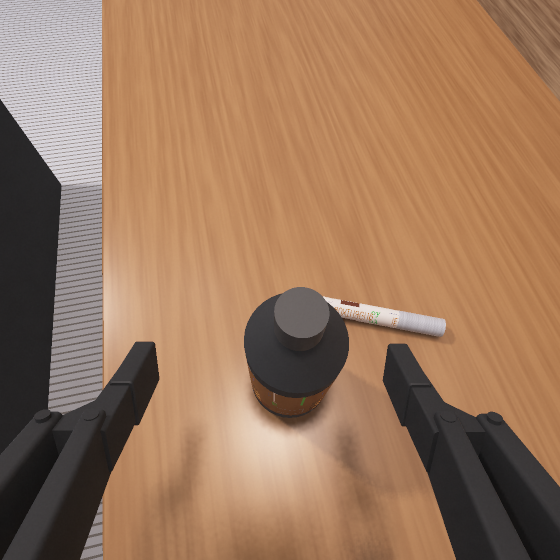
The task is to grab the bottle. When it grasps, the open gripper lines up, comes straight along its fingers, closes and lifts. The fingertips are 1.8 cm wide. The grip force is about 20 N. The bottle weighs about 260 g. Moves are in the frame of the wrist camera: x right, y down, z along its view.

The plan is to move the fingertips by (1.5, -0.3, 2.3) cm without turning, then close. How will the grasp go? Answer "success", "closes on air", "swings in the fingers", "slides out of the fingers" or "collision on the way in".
slides out of the fingers
